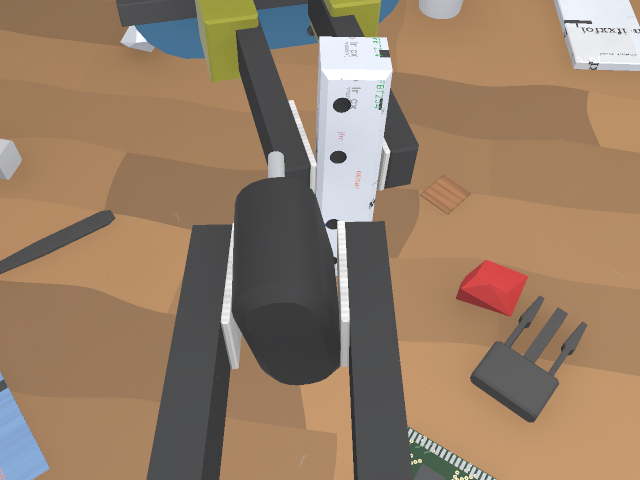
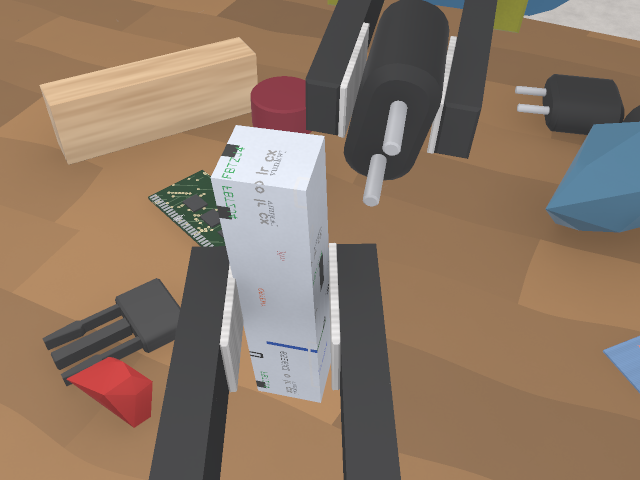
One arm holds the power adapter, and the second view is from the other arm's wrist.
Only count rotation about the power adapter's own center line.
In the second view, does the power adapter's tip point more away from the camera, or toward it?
toward
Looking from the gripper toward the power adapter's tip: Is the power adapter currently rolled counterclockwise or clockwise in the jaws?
counterclockwise
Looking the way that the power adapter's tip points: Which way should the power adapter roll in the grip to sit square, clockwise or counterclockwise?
clockwise
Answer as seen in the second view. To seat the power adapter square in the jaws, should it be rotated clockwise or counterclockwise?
counterclockwise
